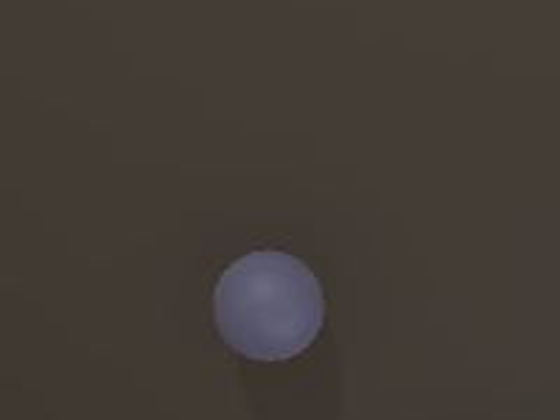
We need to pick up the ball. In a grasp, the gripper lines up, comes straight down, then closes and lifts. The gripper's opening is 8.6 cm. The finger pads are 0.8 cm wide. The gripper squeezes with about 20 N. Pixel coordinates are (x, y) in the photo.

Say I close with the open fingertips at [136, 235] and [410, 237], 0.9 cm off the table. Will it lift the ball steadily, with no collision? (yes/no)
no
